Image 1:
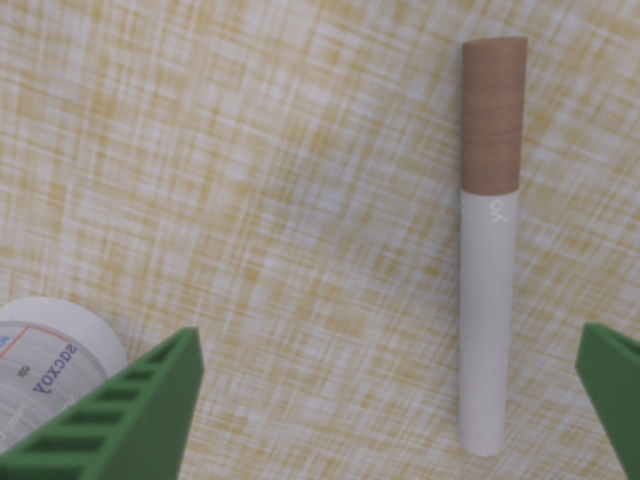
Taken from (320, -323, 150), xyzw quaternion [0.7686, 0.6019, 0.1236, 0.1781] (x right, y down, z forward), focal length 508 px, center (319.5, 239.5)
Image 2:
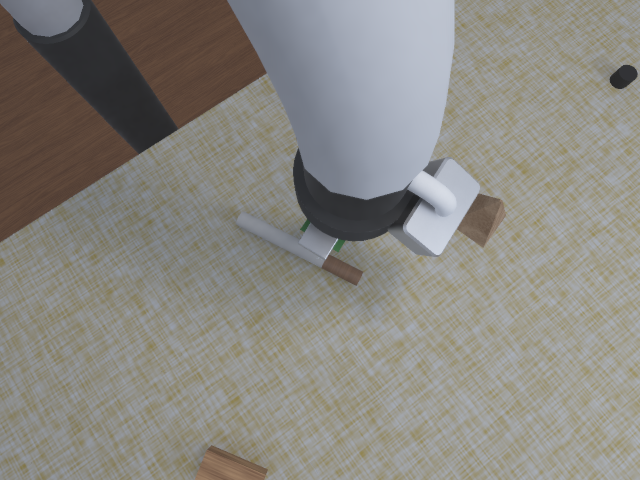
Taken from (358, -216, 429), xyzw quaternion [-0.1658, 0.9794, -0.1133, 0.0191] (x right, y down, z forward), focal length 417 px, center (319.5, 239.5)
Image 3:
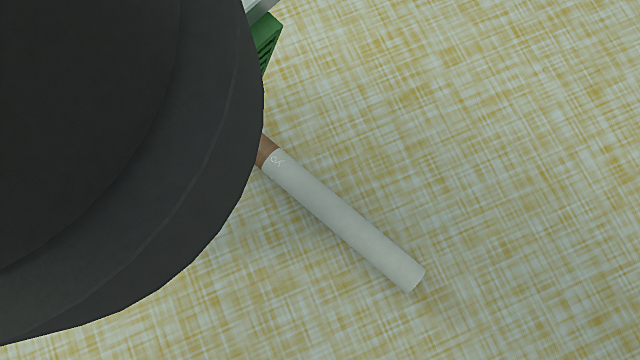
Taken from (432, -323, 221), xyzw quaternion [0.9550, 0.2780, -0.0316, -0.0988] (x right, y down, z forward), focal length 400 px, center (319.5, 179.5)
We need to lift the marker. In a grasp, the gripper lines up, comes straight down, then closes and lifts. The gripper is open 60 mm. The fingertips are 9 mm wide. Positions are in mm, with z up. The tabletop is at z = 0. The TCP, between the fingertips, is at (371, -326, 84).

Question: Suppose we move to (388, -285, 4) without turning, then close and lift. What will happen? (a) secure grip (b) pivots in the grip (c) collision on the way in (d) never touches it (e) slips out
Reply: a

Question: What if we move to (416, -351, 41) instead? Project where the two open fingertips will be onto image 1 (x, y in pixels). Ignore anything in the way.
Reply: (210, 399) and (425, 398)

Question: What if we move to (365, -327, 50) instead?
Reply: (224, 232) and (503, 227)
